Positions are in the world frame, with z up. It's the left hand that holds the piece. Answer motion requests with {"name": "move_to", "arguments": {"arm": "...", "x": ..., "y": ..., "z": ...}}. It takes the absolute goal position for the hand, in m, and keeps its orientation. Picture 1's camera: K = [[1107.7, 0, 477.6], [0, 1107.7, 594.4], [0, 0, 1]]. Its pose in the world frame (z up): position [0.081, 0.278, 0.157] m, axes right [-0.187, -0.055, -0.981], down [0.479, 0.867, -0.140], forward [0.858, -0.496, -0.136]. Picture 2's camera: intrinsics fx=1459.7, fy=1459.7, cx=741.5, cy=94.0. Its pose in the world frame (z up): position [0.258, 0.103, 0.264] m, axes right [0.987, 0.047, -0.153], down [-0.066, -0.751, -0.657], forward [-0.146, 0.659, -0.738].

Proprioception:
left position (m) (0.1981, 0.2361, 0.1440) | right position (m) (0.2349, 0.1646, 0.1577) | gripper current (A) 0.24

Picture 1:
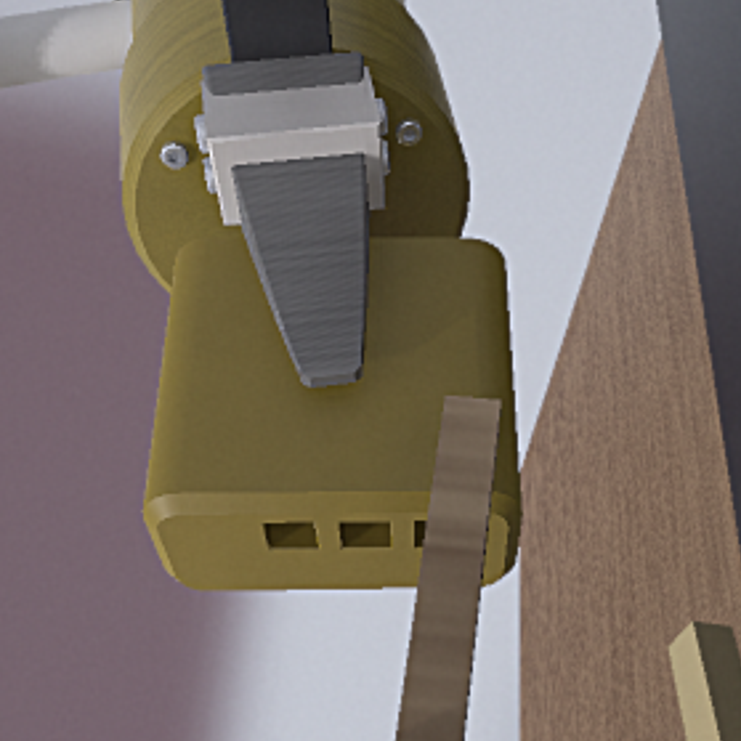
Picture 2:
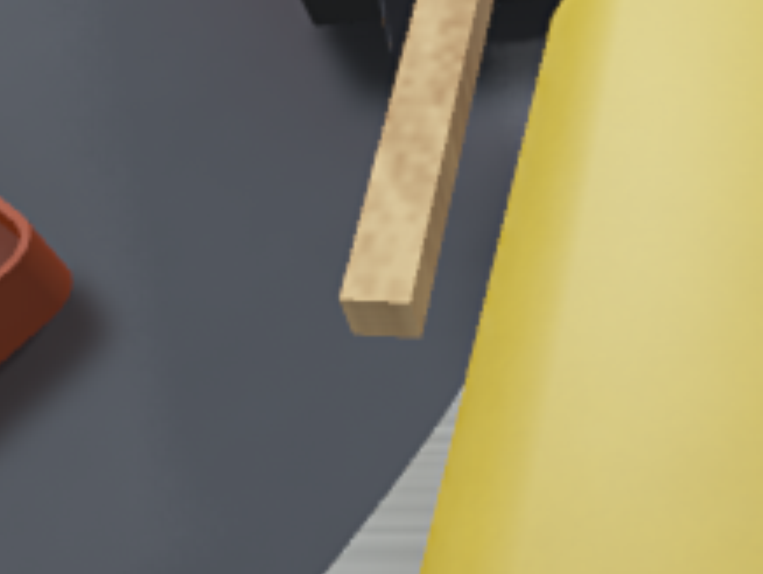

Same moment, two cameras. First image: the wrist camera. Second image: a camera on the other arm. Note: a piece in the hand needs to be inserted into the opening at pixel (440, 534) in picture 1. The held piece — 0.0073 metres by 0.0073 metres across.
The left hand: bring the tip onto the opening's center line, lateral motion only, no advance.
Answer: {"name": "move_to", "arguments": {"arm": "left", "x": 0.2295, "y": 0.2360, "z": 0.1433}}
